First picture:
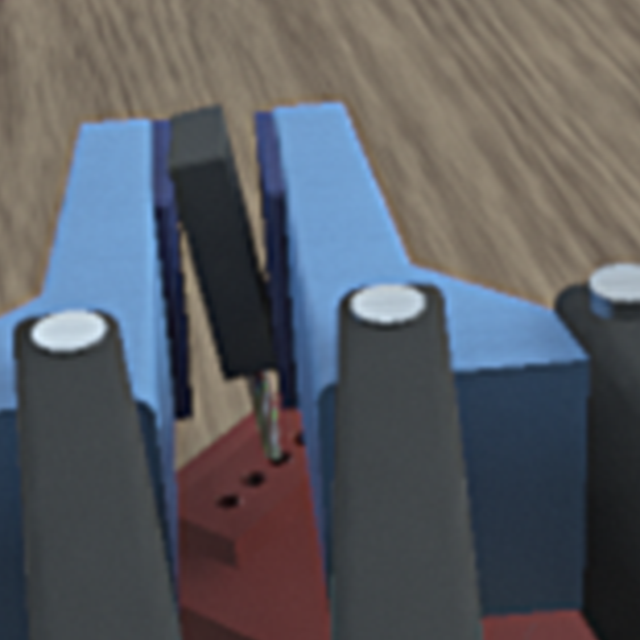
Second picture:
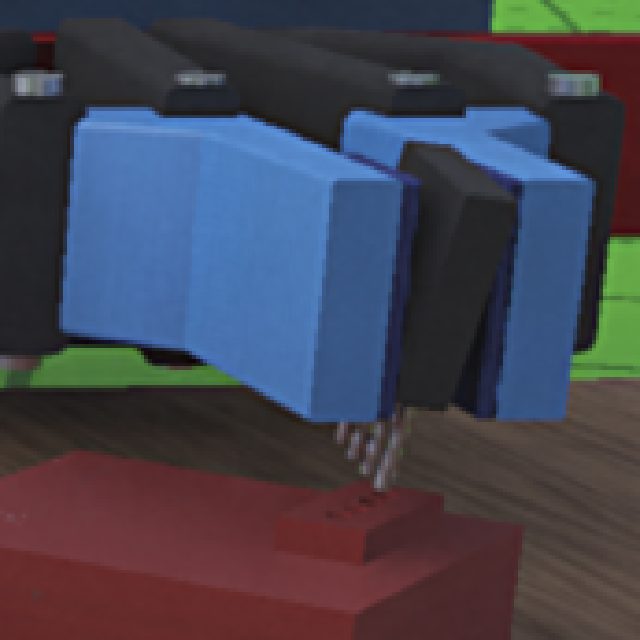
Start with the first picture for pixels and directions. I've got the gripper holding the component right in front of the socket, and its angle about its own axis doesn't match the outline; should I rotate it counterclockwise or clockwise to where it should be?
Rotate it 41° clockwise.
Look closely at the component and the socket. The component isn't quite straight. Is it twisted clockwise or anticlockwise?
anticlockwise
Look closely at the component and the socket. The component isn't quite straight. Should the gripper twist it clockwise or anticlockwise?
clockwise
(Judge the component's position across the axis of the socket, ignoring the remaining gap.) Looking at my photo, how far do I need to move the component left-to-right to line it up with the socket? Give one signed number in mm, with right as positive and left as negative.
-0.7 mm
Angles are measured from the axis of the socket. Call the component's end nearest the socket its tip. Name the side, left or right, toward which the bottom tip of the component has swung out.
right
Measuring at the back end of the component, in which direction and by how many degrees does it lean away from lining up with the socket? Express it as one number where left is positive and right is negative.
+8°
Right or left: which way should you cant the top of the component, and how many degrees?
Right, 8 degrees
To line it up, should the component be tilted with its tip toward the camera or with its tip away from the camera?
Tilt it 10° with its tip away from the camera.
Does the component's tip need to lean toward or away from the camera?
It needs to lean away from the camera.
